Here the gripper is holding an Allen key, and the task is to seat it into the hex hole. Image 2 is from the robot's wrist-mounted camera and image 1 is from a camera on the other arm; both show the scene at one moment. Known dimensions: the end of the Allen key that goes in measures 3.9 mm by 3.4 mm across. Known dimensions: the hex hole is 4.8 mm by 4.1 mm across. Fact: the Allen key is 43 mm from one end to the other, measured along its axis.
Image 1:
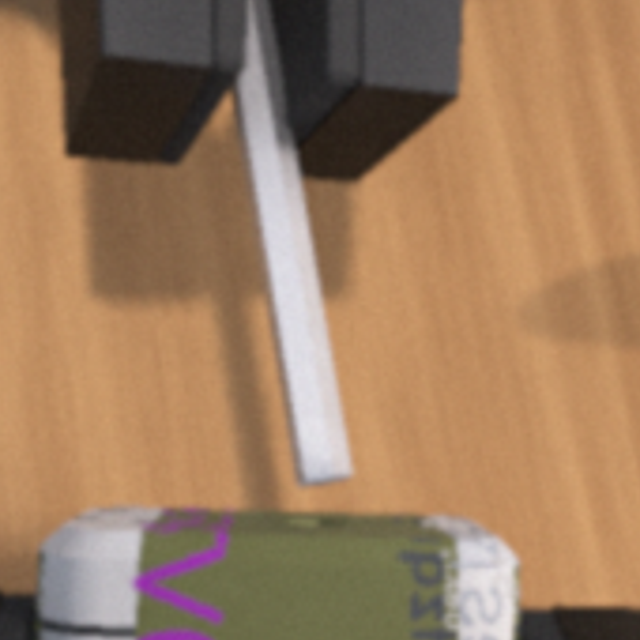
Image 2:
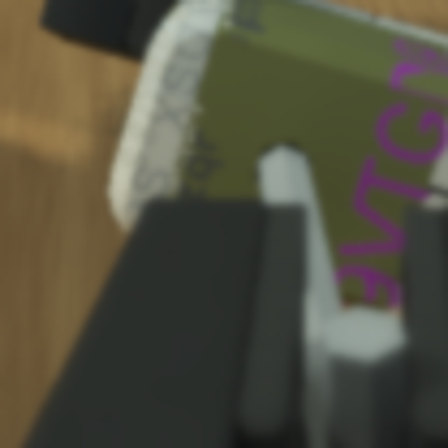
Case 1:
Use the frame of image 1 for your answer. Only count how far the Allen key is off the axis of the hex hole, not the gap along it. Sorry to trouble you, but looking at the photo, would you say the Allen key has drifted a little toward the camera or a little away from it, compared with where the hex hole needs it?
toward
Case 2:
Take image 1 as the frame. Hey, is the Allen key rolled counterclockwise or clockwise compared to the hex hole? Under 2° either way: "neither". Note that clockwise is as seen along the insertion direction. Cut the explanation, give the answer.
Counterclockwise
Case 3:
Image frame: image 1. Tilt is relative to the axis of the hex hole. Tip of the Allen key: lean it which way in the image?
Left
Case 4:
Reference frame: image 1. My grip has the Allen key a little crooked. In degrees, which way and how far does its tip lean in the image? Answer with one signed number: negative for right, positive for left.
-11°
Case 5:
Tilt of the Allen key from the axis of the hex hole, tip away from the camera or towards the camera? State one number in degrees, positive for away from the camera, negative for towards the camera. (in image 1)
-8
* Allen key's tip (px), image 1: [324, 482]
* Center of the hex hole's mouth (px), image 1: [318, 522]
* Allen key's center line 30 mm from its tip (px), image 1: [253, 72]
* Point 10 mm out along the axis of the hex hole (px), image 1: [322, 374]
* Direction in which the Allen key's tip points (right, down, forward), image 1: [0.16, 0.96, -0.23]
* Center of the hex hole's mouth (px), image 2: [284, 170]
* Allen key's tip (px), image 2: [282, 168]
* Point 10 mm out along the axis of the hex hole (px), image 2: [278, 216]
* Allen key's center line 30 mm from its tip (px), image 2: [337, 438]
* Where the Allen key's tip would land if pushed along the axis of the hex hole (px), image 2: [284, 156]
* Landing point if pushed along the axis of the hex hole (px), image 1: [323, 523]
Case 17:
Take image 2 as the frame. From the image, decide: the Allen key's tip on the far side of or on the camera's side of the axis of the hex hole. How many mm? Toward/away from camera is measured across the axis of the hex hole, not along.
Camera's side, 1.0 mm
